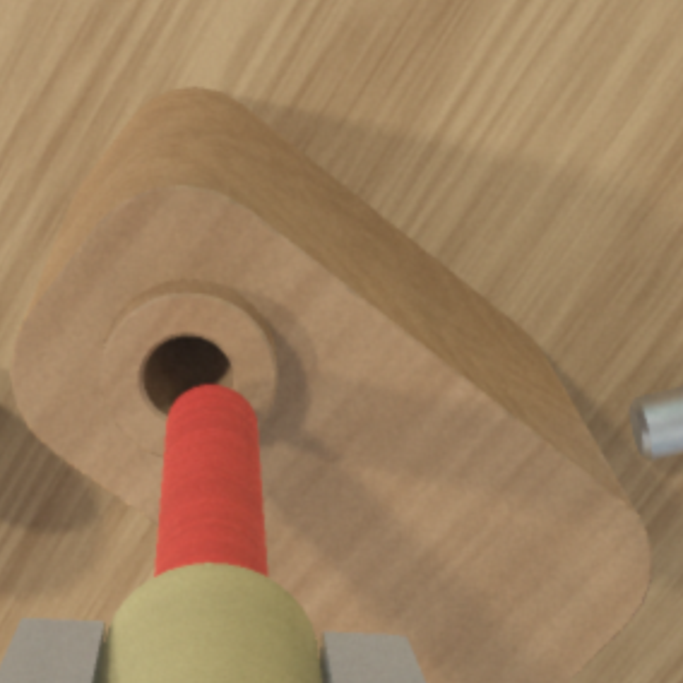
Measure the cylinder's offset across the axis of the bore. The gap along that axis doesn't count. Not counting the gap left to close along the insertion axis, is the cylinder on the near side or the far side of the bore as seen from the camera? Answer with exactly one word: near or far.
far
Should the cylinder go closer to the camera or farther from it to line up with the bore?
Closer
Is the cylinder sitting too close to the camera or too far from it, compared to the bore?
Too far
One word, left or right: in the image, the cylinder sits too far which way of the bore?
right
